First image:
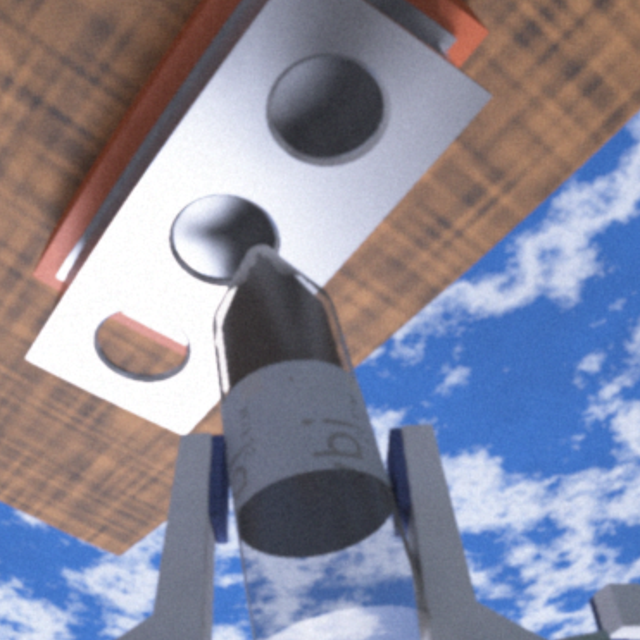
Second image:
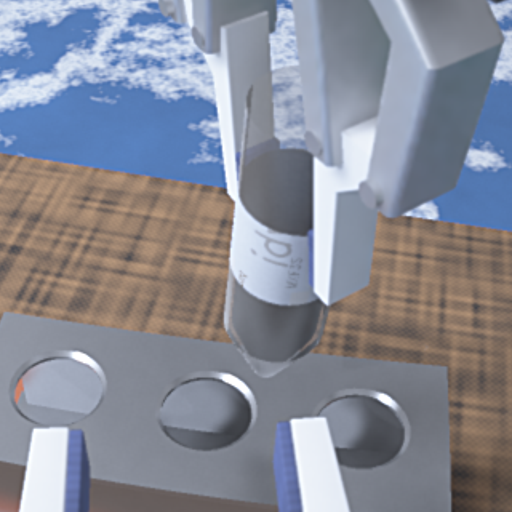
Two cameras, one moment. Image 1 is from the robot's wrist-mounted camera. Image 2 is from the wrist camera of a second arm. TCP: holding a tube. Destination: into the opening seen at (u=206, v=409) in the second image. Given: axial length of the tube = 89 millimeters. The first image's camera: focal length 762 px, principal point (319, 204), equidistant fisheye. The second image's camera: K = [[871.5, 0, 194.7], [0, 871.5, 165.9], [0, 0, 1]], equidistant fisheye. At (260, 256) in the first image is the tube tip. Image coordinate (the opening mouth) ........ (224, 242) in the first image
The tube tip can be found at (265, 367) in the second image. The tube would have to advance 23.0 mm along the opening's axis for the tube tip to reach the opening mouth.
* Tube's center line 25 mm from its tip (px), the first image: (276, 334)
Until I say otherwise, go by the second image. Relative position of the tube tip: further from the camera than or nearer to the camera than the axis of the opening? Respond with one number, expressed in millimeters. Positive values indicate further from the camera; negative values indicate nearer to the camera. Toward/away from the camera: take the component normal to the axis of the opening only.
-2.6
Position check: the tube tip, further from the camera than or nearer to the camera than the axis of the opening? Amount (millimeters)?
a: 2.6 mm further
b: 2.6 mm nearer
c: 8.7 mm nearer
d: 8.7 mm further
b
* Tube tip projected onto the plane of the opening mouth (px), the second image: (260, 419)
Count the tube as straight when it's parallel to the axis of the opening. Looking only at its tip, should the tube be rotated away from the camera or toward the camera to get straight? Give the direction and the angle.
Toward the camera, 8°
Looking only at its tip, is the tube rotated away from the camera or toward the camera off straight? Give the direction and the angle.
Away from the camera, 8°
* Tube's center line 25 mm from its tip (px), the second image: (275, 312)
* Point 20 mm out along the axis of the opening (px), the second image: (207, 364)
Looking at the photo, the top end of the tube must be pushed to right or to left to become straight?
left
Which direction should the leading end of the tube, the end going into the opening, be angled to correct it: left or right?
right
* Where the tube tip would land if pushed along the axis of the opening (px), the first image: (262, 201)
